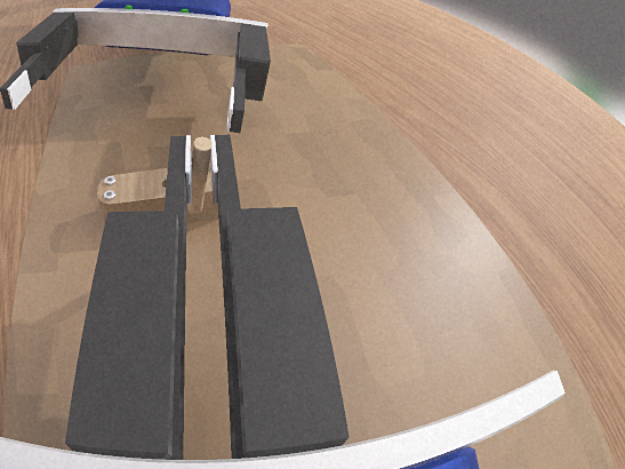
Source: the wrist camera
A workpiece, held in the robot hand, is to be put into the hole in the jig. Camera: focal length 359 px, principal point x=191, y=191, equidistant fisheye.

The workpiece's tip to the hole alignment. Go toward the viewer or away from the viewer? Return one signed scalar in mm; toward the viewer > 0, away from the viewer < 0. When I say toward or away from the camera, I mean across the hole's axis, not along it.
-22.1

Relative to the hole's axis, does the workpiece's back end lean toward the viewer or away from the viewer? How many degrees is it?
14° toward

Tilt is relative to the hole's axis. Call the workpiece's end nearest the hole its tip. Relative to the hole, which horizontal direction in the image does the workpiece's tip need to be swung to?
Right

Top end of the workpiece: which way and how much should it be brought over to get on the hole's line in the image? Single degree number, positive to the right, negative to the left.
-4°

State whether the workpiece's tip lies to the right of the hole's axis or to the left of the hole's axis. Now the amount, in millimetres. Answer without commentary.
9.3 mm right
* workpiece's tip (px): x=195, y=208
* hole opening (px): x=168, y=182
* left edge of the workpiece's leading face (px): x=187, y=208
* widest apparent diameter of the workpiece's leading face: 15 px
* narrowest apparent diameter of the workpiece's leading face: 12 px
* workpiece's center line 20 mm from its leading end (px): x=199, y=175
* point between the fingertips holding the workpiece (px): x=200, y=150
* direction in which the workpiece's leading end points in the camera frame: [-0.05, 0.55, 0.83]
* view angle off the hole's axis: 49°
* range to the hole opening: 14.8 cm
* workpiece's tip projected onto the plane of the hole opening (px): x=195, y=219
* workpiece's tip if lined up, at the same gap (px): x=167, y=171
